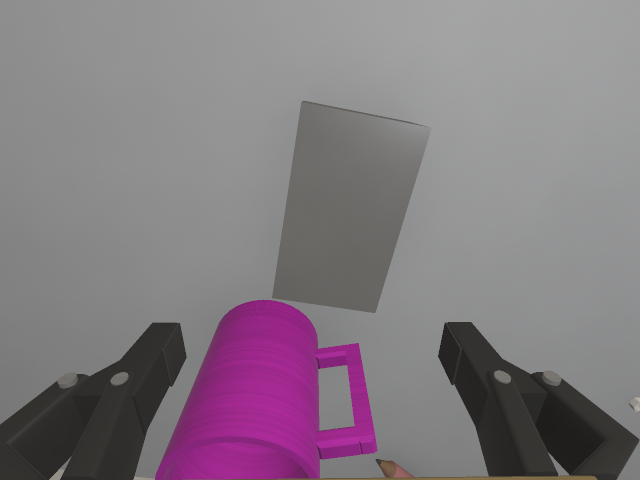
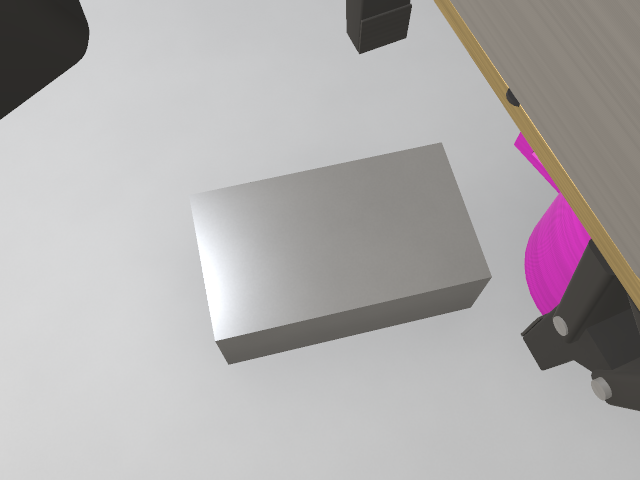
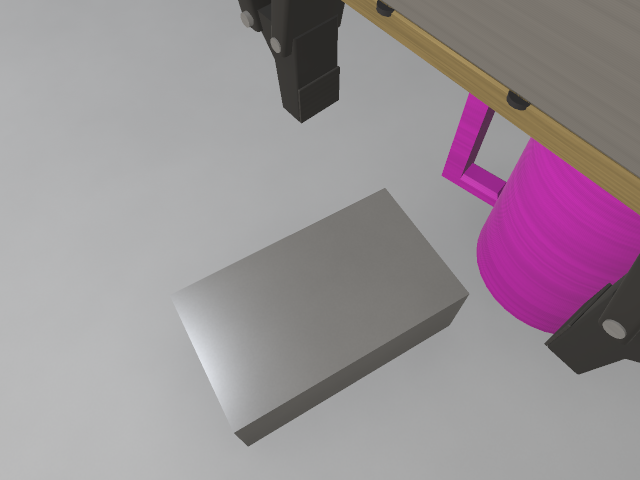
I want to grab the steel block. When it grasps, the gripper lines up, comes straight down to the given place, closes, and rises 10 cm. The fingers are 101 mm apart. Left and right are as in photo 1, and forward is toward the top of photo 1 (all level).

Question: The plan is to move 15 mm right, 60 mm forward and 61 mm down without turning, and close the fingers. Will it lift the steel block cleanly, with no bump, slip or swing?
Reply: No

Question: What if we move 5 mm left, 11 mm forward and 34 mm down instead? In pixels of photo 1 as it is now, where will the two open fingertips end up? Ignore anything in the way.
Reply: (195, 272) and (409, 272)

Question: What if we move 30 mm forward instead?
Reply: (169, 272) and (453, 272)
